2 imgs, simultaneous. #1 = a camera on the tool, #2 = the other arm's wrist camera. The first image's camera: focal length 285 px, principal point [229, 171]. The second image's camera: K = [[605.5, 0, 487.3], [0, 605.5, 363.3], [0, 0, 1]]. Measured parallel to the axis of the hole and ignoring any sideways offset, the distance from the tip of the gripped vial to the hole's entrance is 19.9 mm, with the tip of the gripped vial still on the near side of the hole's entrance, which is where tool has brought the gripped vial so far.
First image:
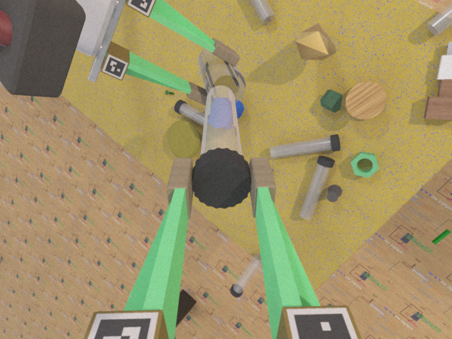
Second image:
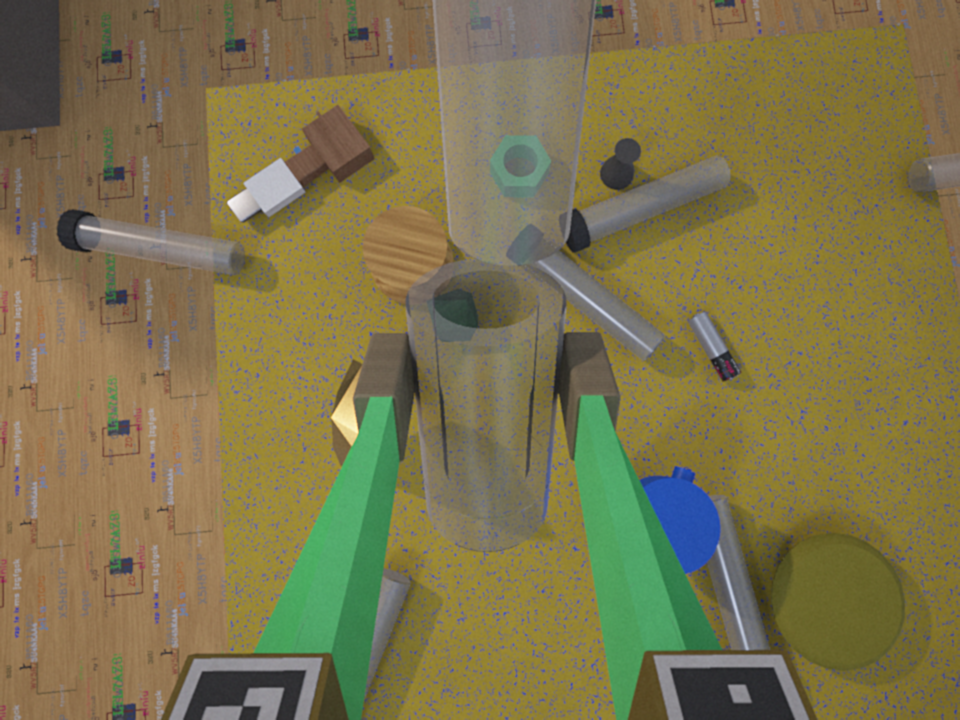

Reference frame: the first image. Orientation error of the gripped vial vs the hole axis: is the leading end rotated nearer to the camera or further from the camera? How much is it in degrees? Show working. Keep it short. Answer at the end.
Leading end at [220, 98]
50 mm back along its center line: [220, 123]
If it were straight, that would be at [232, 129]
The difference has a component of 9.4 px nearer to the camera
At about 1.21 px/mm, that's 9.4 / 1.21 = 7.8 mm
Its rear end leans asin(7.8 / 50) = 9° that way, so its leading end points further from the camera
So: 9° further
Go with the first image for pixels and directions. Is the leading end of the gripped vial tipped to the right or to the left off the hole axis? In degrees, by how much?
6° right
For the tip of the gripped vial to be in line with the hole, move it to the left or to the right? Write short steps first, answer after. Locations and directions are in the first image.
Leading end at [220, 98], hole at [226, 88]
Gap along the axis ≈ 19.9 mm
Pushed straight in, it lands at [217, 89]
Its miss has a component of 8.7 px to the left
Scale that way ≈ 1.12 px/mm
Offset = 8.7 / 1.12 = 7.8 mm
So: Right
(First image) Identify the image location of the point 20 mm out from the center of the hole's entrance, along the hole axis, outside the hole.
[230, 98]
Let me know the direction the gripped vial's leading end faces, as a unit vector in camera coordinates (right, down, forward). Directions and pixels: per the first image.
[-0.03, -0.55, 0.83]
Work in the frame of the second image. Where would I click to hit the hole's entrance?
[486, 297]
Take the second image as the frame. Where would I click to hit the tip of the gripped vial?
[508, 230]
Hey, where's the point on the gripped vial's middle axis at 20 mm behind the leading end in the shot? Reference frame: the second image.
[511, 134]
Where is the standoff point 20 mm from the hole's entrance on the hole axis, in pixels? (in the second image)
[485, 214]
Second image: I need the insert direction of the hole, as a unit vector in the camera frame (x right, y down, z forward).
[0.00, 0.78, 0.63]
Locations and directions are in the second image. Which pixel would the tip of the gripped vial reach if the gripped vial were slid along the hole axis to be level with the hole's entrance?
[507, 314]
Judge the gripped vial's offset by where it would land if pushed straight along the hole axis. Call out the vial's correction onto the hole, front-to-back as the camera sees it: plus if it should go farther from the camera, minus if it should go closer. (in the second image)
+6.8 mm
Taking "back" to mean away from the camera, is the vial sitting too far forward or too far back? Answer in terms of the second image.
too far forward
